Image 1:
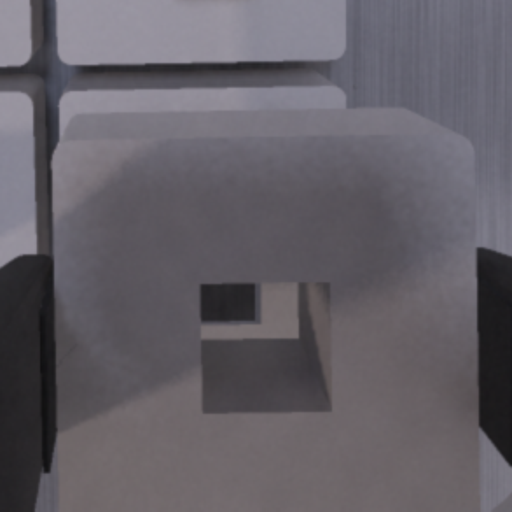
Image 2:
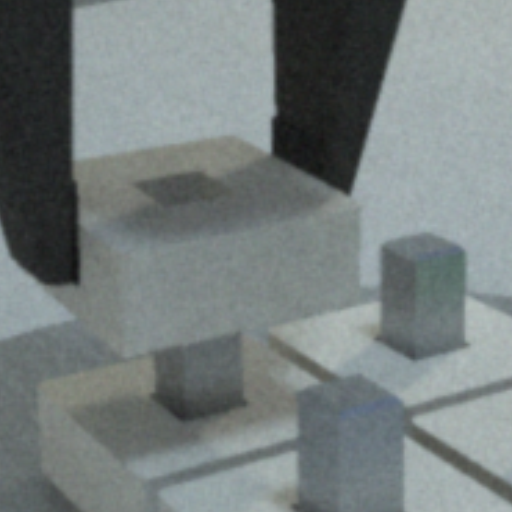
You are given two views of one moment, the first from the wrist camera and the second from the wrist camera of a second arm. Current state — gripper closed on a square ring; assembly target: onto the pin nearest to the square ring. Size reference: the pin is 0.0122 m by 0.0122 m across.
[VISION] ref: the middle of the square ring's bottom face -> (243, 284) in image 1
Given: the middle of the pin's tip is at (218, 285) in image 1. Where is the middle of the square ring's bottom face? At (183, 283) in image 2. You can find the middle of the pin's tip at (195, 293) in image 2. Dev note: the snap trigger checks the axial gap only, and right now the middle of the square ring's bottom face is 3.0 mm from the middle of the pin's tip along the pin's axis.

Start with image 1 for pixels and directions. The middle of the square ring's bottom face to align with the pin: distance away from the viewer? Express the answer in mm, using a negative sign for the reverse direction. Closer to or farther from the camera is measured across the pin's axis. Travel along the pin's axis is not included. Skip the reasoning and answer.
0.5
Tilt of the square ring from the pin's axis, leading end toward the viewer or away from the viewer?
Away
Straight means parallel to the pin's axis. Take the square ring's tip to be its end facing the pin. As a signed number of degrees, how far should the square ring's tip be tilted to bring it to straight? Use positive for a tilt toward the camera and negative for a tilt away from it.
+3°
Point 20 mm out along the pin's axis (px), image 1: (237, 362)
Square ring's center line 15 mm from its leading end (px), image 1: (261, 334)
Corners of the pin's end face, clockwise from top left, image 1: (181, 250), (254, 249), (255, 320), (182, 322)
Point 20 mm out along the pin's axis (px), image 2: (192, 189)
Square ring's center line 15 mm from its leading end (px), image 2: (183, 205)
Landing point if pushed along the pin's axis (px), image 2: (184, 298)
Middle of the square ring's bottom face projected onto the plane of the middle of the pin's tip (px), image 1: (240, 275)
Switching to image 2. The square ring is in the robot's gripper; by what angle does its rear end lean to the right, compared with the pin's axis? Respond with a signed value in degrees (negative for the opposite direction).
1
